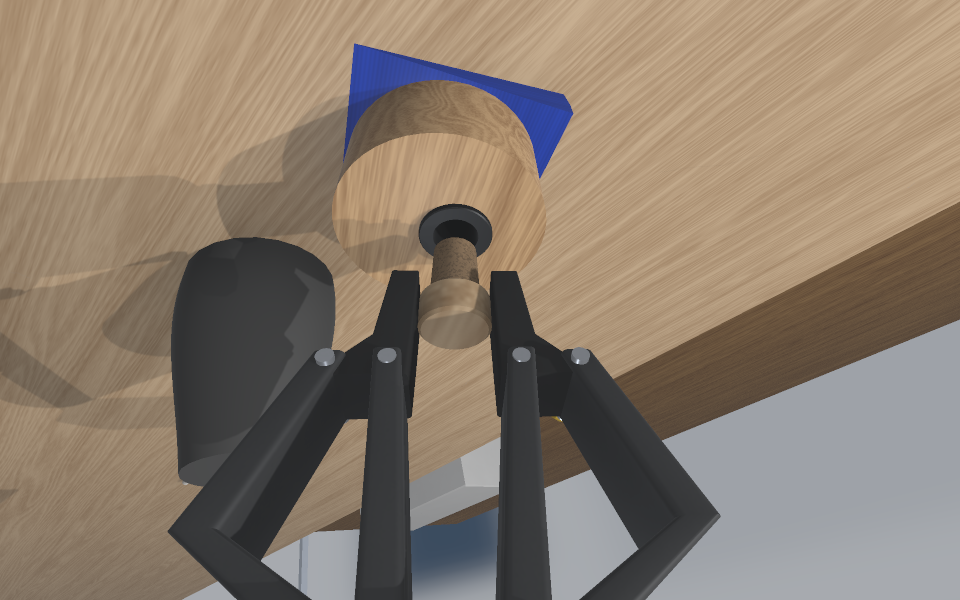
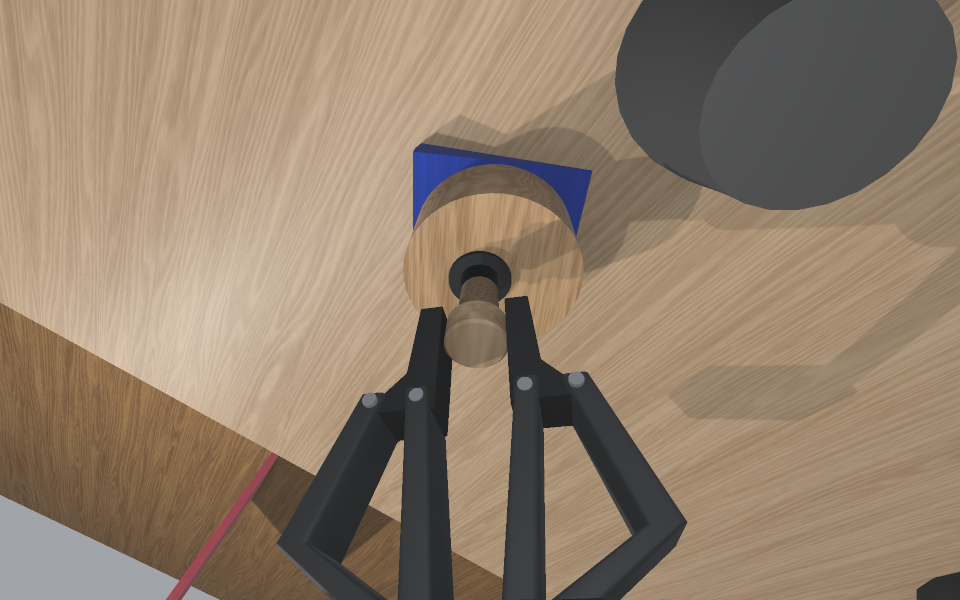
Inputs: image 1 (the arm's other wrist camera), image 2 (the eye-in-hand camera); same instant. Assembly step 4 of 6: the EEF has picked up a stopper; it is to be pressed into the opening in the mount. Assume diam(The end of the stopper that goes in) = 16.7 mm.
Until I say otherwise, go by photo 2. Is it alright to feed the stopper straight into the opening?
Yes. It's lined up and straight, so push it straight in.

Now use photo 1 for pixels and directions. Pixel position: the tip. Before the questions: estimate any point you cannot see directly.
[455, 253]

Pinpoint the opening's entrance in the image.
[455, 237]

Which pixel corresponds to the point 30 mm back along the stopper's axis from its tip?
[454, 319]

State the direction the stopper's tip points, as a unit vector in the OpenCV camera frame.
[-0.03, -0.78, 0.63]

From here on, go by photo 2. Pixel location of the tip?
[479, 291]

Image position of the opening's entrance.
[479, 281]

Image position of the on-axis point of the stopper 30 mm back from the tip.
[476, 338]

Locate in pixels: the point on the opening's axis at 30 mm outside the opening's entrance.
[477, 324]

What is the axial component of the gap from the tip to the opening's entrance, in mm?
8.3 mm

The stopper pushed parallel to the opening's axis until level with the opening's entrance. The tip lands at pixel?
[480, 281]

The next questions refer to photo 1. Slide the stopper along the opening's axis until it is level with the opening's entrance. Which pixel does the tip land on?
[455, 237]
